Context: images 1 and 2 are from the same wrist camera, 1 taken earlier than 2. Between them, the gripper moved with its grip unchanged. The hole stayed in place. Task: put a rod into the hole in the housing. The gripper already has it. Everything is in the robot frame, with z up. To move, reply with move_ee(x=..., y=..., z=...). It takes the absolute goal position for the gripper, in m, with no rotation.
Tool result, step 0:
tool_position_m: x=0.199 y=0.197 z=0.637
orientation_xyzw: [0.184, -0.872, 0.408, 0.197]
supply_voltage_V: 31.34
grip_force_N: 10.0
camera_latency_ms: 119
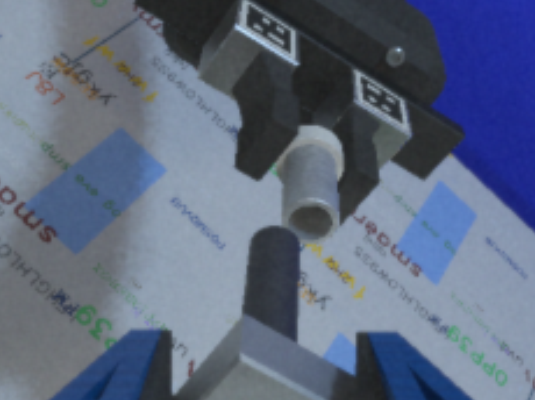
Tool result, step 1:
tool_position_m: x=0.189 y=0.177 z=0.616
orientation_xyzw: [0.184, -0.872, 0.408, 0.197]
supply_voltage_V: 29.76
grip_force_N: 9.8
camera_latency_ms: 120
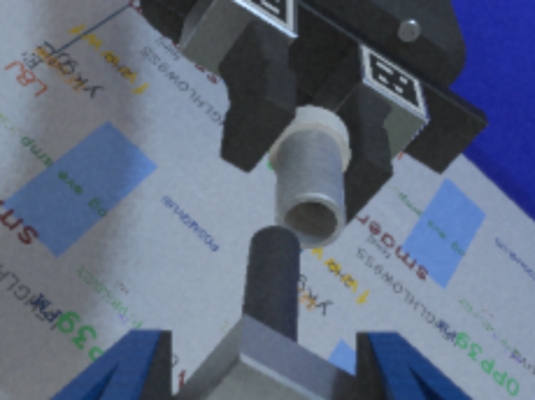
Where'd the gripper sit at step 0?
x=0.199 y=0.197 z=0.637
